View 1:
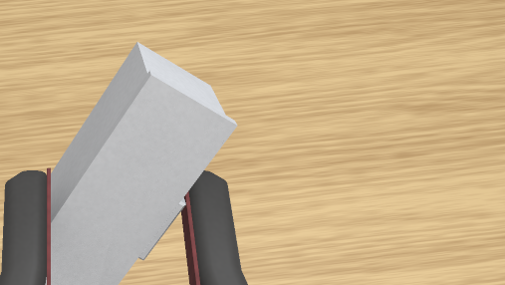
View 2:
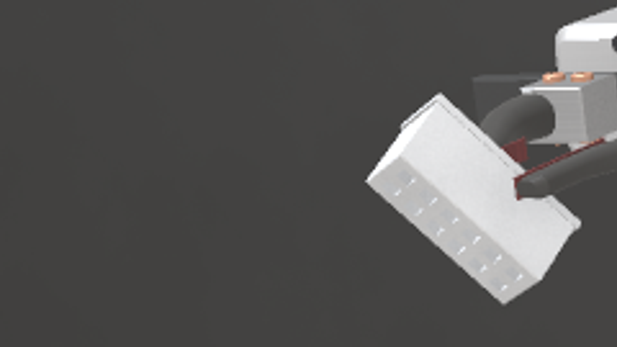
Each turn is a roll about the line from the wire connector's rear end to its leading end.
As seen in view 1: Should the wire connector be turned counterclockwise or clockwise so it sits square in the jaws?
counterclockwise
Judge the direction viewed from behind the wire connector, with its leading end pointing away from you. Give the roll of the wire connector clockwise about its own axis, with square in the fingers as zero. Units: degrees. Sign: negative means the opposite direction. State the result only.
31
